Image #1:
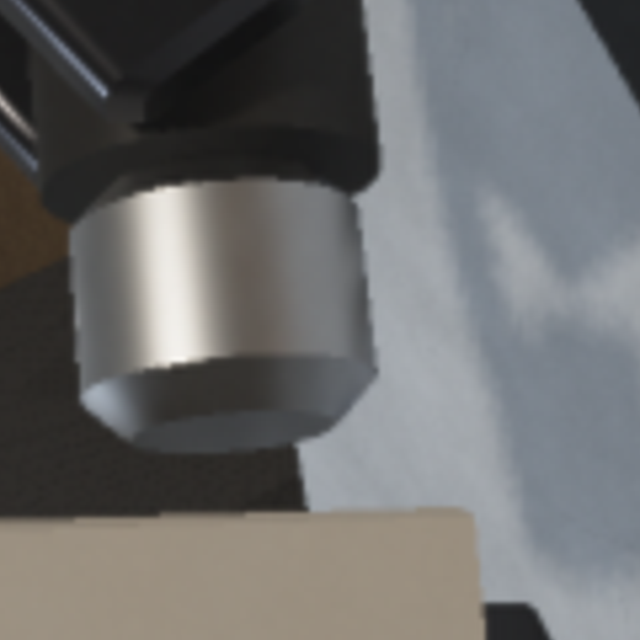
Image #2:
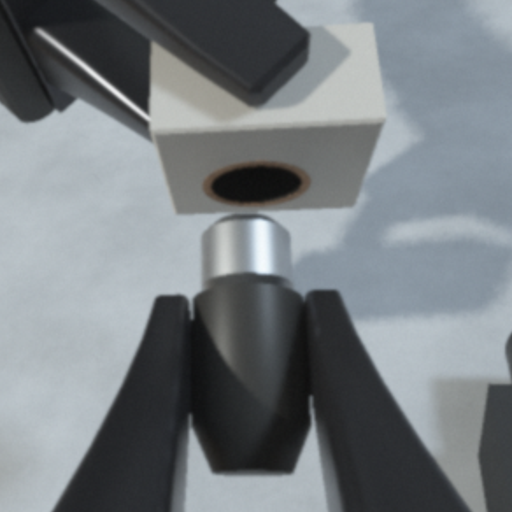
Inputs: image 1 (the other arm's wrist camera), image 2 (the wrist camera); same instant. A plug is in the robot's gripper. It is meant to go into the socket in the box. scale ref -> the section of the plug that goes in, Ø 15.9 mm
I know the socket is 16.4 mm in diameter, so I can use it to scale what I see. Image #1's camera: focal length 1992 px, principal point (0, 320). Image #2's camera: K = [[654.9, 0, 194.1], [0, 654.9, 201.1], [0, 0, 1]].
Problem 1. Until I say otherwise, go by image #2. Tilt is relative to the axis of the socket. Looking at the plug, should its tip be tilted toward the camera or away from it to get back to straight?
toward

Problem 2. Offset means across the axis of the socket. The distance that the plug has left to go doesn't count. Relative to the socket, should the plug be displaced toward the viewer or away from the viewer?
Toward the viewer

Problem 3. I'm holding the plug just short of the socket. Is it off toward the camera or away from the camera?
It's off away from the camera.

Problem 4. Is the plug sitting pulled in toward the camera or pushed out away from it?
Pushed out away from the camera, 3 mm.

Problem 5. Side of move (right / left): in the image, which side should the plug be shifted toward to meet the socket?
Right
